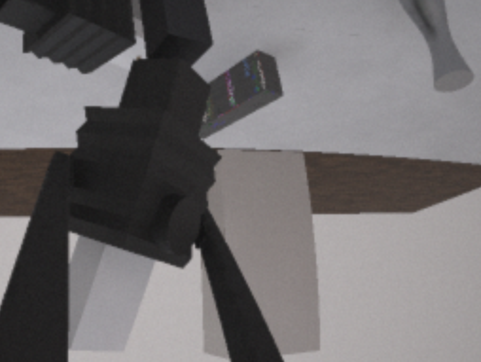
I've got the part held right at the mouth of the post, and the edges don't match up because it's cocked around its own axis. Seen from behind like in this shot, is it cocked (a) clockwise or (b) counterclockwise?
a
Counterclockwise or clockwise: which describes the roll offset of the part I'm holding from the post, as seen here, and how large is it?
Clockwise, 30°.
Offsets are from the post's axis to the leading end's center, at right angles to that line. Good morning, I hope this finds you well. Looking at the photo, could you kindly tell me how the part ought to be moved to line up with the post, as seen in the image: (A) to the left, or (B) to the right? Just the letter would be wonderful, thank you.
B
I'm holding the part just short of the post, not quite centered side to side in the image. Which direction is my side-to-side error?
Leftward.
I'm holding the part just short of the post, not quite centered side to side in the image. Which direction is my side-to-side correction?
Rightward.
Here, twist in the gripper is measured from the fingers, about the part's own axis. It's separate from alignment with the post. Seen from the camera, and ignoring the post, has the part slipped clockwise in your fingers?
Yes
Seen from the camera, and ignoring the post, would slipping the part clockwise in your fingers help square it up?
No
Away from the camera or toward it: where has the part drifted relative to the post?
Away from it
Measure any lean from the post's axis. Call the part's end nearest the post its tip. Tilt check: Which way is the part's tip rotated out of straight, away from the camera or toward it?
The tip is rotated 5° toward the camera.
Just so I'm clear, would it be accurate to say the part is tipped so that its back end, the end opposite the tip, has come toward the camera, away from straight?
No
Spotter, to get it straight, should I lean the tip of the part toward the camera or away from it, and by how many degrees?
Away from the camera, 5°
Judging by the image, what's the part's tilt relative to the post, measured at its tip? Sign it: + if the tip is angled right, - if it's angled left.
21°
